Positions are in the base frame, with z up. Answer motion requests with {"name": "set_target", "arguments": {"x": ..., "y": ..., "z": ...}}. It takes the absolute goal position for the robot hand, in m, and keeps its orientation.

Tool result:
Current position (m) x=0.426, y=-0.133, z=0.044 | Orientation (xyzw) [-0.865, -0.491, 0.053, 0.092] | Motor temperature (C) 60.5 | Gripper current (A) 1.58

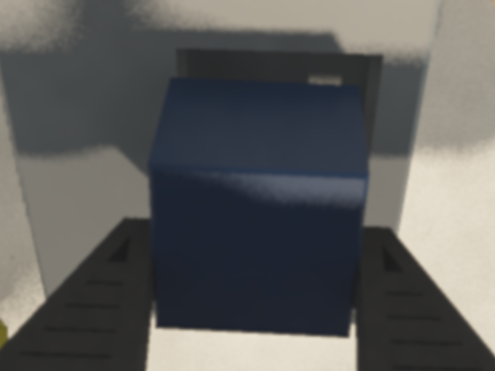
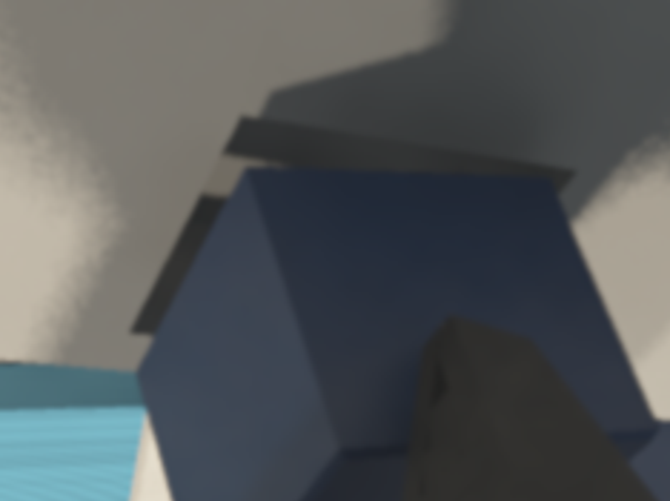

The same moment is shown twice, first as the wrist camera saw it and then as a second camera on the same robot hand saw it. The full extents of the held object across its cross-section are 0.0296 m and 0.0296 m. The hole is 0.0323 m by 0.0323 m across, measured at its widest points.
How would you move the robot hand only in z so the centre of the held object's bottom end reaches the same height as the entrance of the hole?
{"name": "set_target", "arguments": {"x": 0.426, "y": -0.133, "z": 0.040}}
